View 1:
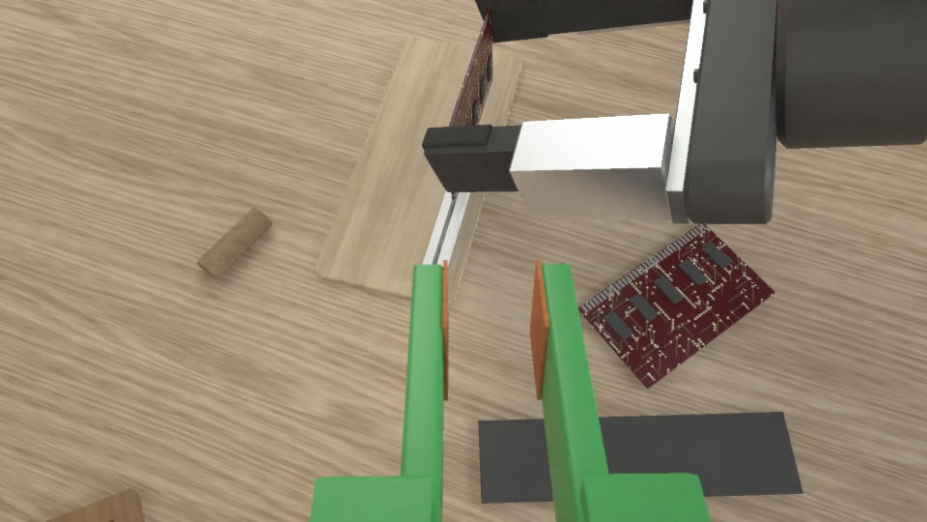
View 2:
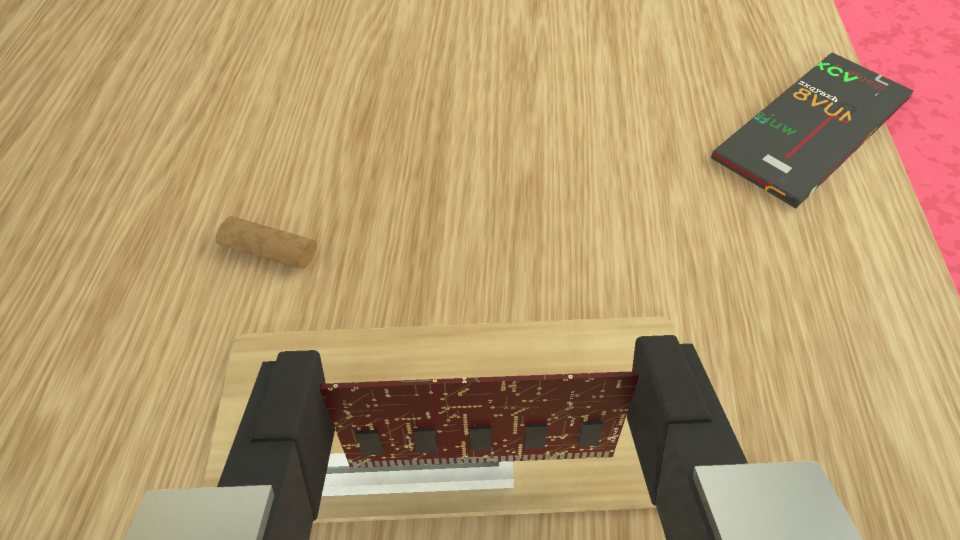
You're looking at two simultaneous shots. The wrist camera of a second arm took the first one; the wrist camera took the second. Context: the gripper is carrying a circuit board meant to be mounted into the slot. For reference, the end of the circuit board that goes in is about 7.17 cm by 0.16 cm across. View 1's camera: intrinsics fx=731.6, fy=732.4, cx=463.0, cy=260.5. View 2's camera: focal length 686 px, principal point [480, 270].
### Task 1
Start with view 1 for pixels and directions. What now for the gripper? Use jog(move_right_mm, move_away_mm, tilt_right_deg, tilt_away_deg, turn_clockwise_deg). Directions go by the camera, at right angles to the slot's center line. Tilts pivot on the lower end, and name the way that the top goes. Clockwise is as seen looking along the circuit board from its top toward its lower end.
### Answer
jog(-8.5, -30.0, 2, -1, 0)
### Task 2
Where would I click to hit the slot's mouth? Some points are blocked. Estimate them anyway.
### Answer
[455, 196]
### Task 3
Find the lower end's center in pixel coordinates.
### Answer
[473, 136]
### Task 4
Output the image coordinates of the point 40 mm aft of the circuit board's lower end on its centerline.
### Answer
[470, 73]
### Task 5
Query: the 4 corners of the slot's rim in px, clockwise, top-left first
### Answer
[472, 135], [476, 136], [436, 264], [431, 263]
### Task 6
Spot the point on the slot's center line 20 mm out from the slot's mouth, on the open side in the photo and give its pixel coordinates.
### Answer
[454, 169]
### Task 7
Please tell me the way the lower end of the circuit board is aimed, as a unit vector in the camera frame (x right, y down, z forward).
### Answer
[0.05, 0.50, 0.87]
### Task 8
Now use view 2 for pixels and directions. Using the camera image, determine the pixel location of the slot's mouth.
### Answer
[369, 468]
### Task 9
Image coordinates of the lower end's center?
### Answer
[481, 460]
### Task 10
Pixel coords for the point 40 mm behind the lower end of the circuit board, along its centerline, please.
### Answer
[479, 386]
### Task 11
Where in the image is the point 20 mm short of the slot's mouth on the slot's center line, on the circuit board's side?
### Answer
[358, 439]
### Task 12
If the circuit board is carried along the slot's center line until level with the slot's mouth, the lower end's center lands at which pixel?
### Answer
[481, 465]
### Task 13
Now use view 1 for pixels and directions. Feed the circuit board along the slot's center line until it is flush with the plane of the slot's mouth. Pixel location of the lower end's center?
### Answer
[473, 142]
